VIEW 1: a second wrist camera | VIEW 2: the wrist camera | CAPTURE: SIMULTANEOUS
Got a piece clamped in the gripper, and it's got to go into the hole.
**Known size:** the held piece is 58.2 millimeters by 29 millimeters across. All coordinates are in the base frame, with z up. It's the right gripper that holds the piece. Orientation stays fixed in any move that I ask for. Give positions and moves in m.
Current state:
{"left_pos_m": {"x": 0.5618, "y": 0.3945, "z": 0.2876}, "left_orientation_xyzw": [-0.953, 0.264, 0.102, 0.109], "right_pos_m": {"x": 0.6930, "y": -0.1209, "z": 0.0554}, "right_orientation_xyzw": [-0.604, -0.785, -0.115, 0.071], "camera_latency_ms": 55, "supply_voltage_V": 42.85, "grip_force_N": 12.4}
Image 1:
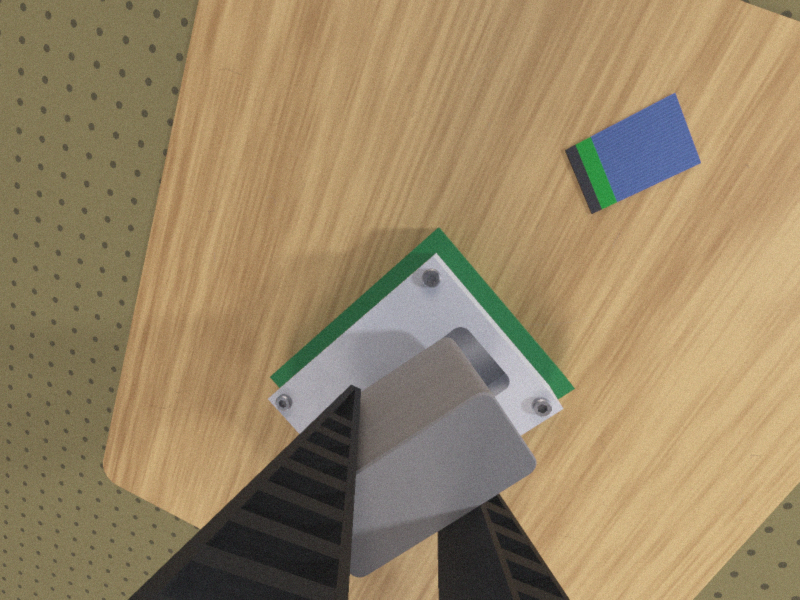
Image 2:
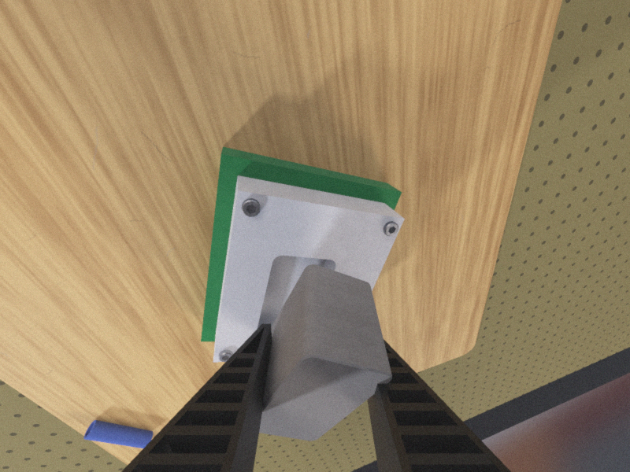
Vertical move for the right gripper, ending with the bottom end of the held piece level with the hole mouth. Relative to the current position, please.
{"x": 0.0000, "y": 0.0000, "z": -0.0107}
